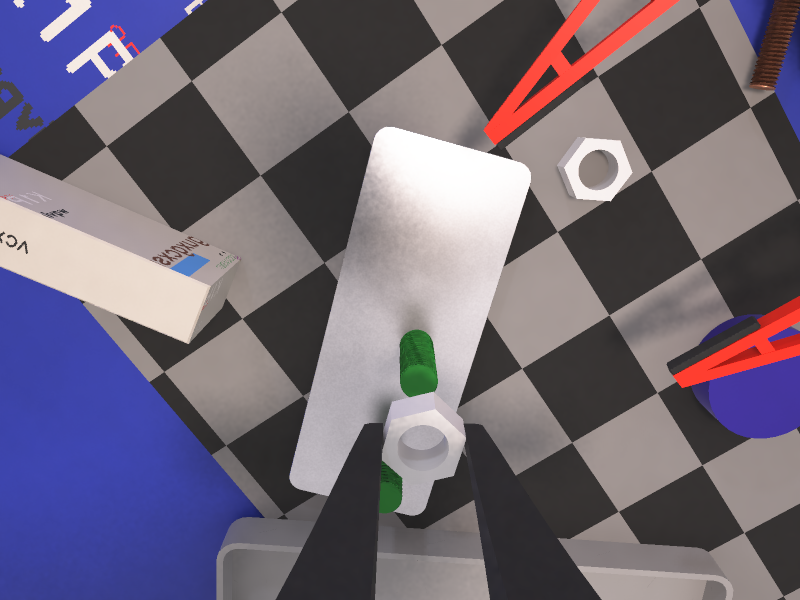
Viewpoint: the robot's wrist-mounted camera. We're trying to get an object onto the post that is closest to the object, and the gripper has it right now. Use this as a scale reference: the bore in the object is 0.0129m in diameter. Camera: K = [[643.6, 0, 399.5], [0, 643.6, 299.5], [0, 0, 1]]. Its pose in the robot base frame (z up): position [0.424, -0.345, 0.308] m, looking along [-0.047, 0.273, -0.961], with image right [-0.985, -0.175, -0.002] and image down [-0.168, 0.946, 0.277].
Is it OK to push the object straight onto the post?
No. Shift the object 1.0 mm toward the camera. Then slide it straight on.
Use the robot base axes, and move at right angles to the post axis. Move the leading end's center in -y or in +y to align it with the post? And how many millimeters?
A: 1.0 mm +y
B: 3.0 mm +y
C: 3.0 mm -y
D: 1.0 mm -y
D
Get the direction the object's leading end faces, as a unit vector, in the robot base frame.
[0.01, -0.02, -1.00]
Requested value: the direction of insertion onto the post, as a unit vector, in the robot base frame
[0.00, 0.00, -1.00]
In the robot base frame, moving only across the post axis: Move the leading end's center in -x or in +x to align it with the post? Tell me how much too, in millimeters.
+x, 0.1 mm
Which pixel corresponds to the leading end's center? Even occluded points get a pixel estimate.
(421, 428)
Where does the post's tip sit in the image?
(419, 382)
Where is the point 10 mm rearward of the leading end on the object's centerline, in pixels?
(423, 447)
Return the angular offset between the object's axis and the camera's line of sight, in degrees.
28.6 degrees
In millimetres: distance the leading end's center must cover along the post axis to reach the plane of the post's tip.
27.8 mm
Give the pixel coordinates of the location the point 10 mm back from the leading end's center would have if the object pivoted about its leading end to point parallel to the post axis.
(422, 447)
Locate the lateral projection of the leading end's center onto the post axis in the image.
(421, 424)
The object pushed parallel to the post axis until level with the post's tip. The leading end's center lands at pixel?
(418, 385)
